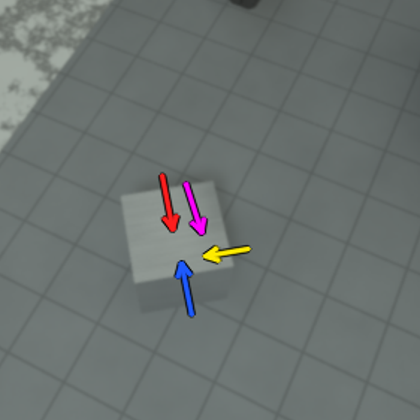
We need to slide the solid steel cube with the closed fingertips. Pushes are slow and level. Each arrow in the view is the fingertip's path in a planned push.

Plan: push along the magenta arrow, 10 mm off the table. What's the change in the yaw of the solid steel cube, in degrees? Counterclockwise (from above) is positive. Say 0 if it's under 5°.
-17

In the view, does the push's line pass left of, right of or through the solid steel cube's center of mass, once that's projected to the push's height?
Right of it

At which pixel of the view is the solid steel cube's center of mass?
(176, 249)

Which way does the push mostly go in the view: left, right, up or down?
down

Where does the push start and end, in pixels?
From (186, 183) to (201, 232)
